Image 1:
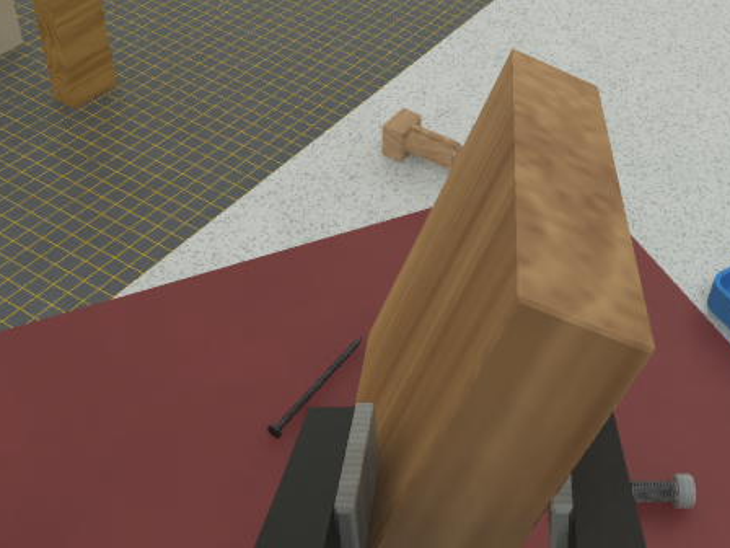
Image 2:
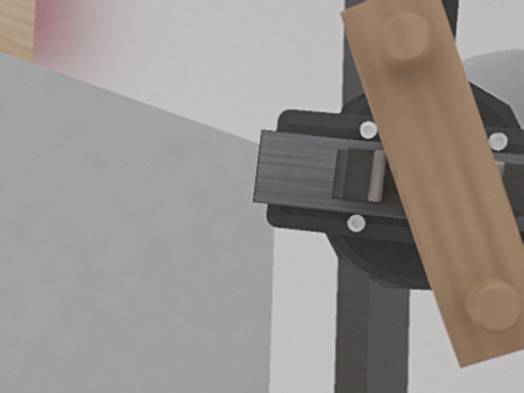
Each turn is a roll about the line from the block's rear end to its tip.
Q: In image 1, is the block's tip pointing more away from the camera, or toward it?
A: away

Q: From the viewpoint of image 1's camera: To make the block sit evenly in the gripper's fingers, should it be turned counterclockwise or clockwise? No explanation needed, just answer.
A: counterclockwise

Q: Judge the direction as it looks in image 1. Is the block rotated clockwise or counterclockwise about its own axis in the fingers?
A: clockwise

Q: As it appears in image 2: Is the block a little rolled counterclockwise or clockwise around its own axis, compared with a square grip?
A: counterclockwise
